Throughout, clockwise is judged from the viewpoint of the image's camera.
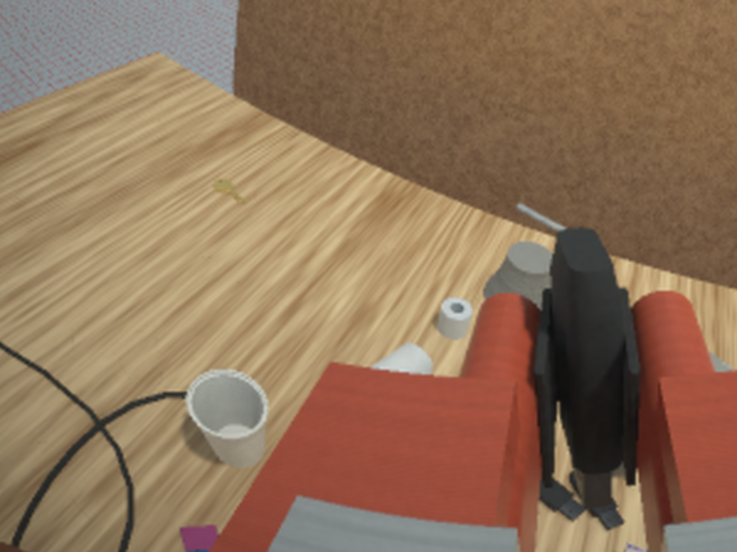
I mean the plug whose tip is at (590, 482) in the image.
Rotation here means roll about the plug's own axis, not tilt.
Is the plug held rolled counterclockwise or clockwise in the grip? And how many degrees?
11 deg counterclockwise
